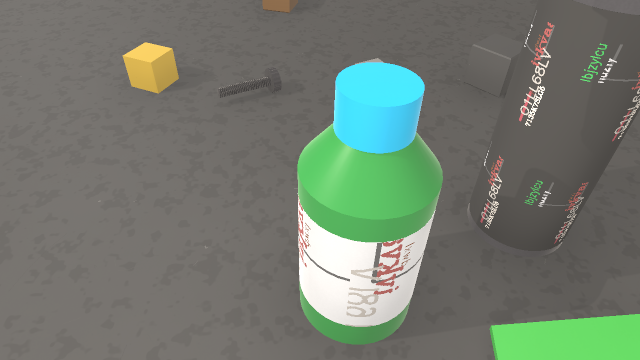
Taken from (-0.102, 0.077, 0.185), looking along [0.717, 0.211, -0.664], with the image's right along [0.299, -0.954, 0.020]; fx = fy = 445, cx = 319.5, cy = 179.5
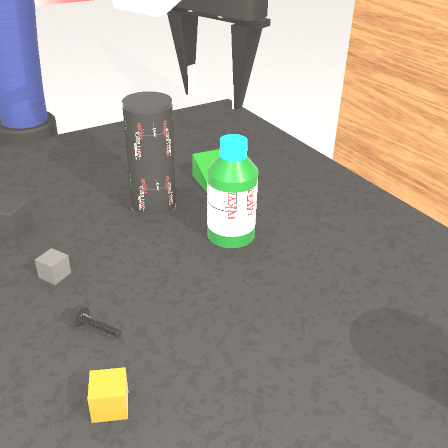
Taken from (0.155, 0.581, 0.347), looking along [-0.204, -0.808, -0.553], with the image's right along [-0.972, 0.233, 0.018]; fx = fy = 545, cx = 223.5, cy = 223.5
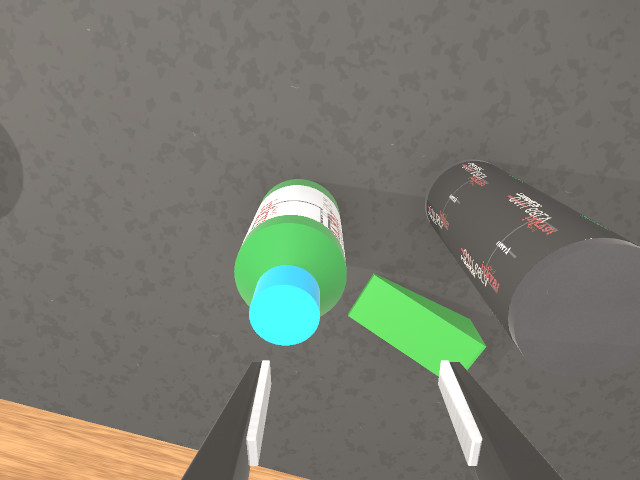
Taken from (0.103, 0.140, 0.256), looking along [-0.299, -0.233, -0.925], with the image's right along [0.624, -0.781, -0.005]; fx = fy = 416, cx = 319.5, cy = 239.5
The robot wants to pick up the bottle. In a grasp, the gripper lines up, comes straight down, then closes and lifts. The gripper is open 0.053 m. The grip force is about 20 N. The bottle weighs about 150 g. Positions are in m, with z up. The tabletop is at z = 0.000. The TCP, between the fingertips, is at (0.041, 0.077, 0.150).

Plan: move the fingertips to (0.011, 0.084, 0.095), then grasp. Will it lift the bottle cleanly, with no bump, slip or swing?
No

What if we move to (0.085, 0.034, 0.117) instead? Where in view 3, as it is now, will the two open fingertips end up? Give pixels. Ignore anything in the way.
(438, 297) and (577, 297)
